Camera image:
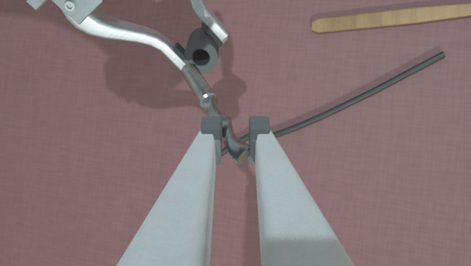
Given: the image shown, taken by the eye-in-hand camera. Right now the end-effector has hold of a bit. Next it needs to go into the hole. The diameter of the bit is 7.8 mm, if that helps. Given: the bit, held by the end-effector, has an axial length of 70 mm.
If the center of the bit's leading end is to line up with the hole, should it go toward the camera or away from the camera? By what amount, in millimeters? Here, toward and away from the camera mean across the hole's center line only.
Toward, 2.8 mm

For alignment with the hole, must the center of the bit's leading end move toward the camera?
Yes

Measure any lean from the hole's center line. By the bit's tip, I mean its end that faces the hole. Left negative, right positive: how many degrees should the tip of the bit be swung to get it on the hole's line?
21°

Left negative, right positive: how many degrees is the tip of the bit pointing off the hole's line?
-21°

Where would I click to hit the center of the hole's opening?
[200, 57]

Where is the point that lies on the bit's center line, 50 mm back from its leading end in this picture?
[224, 126]

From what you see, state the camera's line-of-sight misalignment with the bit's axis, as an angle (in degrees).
30 degrees

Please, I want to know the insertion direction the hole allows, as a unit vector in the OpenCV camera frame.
[0.00, -0.51, 0.86]

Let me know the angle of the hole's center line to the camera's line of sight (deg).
21 degrees

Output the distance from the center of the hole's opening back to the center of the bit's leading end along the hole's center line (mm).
12.1 mm

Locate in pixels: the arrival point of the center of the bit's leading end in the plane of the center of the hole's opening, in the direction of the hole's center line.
[191, 60]
